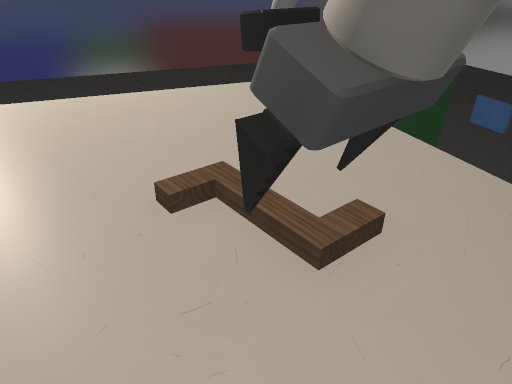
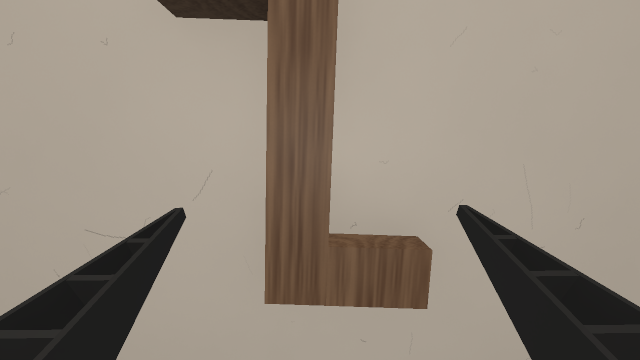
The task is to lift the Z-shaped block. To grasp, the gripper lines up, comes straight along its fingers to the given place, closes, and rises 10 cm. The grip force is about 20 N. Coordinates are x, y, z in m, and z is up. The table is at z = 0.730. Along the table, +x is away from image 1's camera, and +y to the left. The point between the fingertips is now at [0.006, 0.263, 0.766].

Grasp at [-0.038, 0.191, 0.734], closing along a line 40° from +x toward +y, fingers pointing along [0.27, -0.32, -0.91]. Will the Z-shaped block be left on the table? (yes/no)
yes
